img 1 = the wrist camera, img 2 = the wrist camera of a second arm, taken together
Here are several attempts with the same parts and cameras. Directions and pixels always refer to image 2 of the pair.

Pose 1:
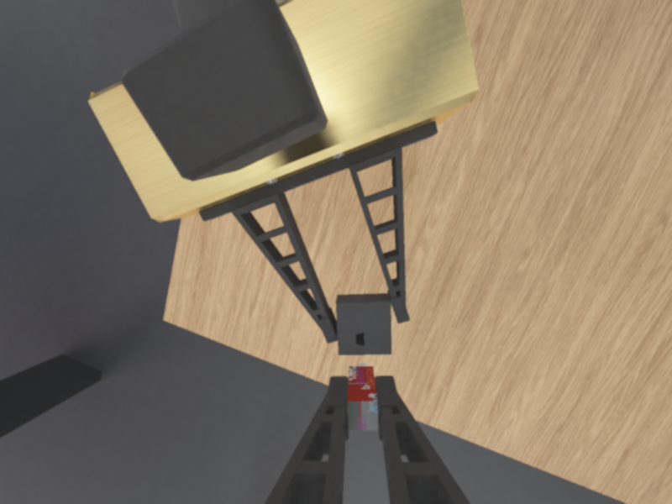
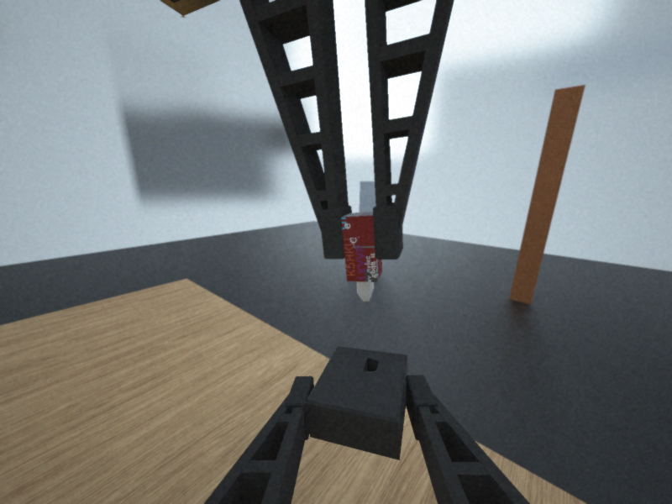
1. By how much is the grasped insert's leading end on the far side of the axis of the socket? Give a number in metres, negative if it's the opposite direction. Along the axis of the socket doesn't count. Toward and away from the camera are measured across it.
0.000
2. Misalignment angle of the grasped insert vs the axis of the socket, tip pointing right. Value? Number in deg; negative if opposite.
0

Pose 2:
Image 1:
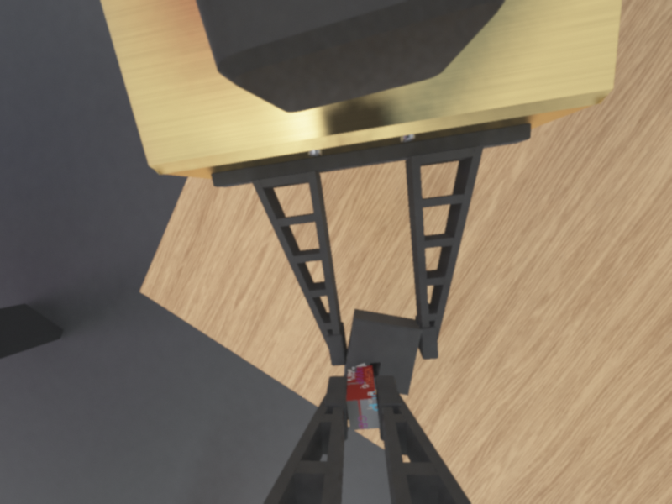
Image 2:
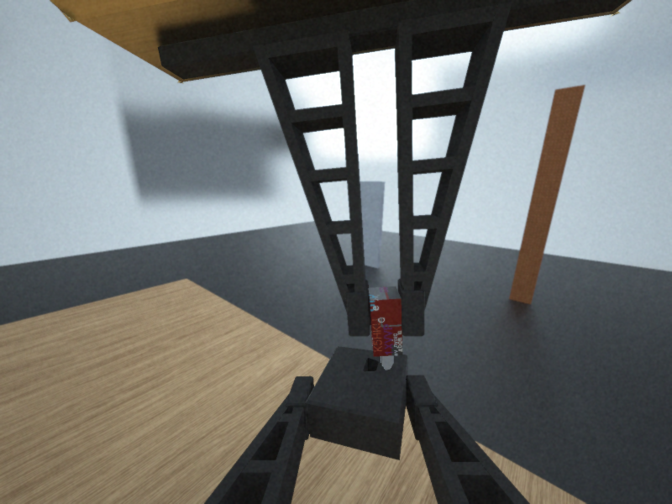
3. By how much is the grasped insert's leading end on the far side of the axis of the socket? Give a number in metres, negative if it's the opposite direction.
-0.001
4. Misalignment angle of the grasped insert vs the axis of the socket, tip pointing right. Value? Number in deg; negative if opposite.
0

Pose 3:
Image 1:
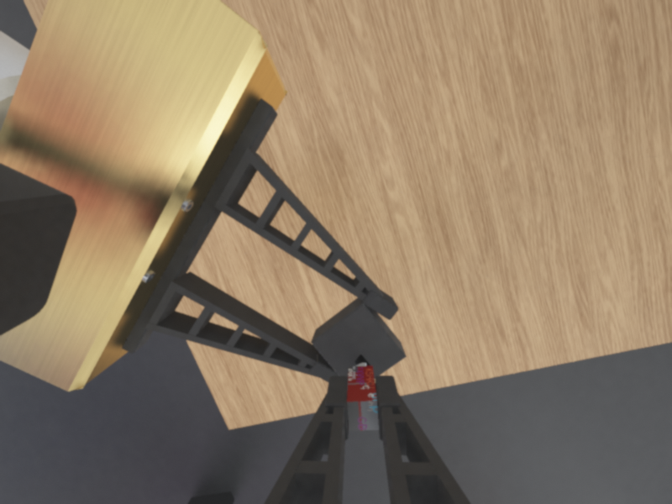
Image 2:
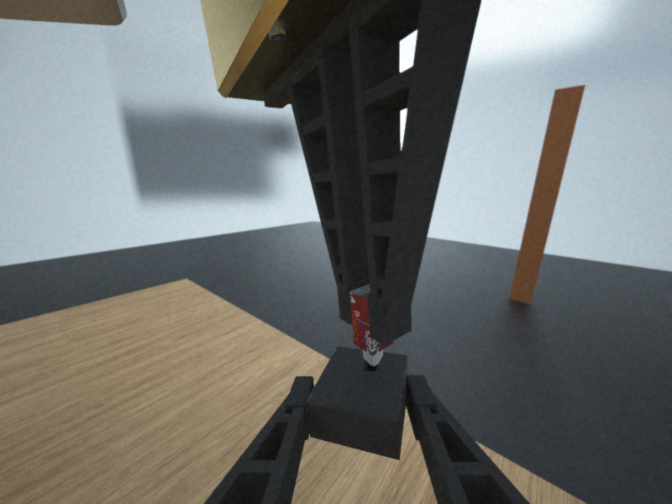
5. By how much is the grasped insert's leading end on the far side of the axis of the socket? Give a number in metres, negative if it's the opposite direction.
0.000
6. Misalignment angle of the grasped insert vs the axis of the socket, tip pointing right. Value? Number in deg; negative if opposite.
0

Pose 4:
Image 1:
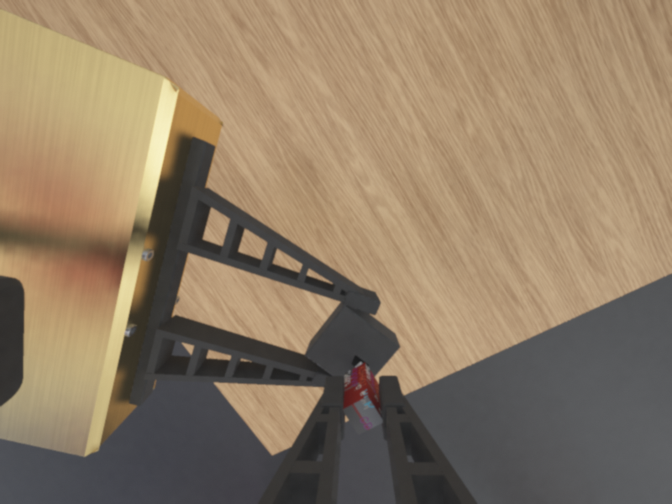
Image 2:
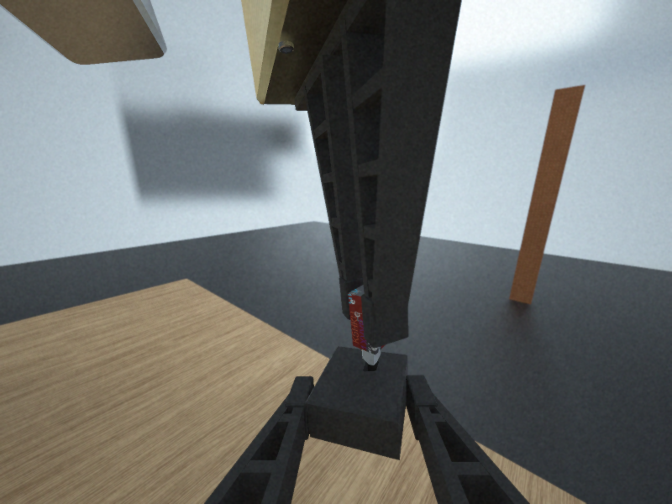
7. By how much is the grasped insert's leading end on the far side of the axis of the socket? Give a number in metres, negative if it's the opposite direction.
0.001
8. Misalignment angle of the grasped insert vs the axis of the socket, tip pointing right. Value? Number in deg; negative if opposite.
0
